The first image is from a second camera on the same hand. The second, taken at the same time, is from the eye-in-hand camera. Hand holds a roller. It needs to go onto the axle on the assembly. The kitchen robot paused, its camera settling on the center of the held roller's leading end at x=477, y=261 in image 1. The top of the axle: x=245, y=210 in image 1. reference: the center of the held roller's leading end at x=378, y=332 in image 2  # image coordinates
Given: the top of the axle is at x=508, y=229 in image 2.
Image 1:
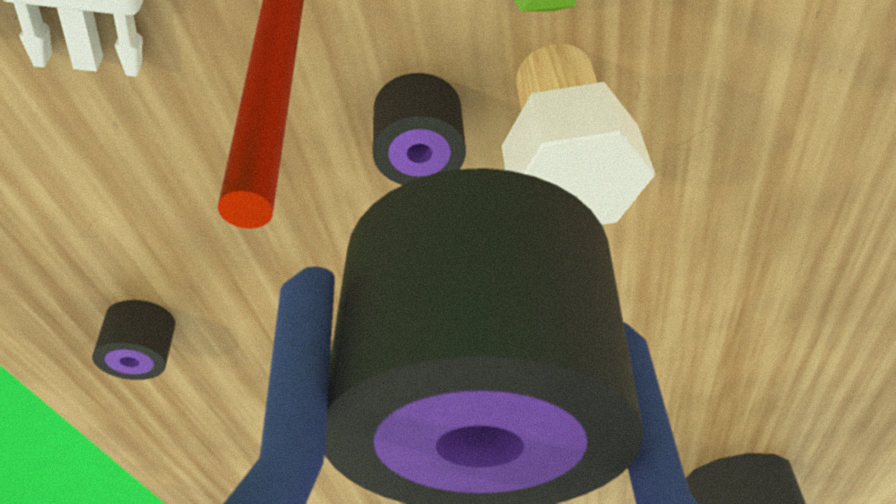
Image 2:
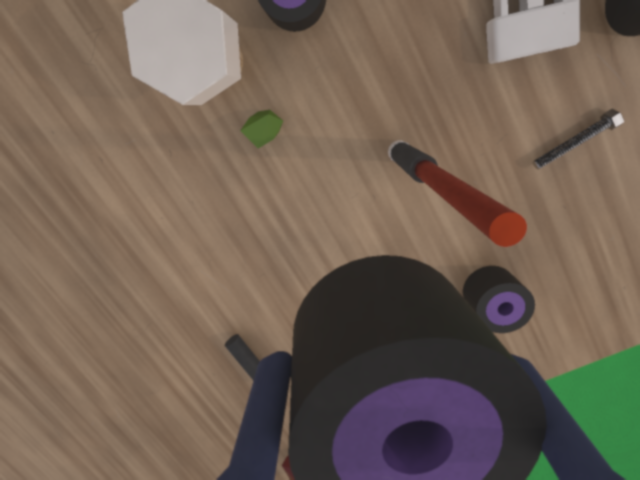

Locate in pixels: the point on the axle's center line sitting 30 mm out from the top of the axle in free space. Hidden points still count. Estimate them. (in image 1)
x=203, y=442
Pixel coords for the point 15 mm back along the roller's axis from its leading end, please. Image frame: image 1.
x=479, y=384
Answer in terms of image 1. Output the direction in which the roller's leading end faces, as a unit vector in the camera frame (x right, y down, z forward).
[0.02, -0.74, 0.68]
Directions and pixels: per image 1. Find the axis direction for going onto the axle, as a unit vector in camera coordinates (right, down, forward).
[-0.06, -0.76, 0.65]
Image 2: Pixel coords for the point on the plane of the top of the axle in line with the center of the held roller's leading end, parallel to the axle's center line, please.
x=371, y=294
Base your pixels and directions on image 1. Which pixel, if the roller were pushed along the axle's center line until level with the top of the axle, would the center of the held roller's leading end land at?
x=468, y=178
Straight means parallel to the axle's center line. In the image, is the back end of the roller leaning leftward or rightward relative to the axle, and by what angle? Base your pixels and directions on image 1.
Leftward, 4°
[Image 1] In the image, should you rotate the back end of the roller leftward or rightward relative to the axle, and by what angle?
Rightward, 4°
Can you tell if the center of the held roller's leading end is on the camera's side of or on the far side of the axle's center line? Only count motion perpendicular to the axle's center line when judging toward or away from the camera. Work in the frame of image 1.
camera's side
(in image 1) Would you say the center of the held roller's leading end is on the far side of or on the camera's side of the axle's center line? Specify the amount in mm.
7.2 mm to the camera's side
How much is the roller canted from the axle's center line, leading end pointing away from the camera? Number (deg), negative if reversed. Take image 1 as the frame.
1
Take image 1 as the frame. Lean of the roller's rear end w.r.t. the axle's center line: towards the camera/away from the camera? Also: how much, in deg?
1 degree towards
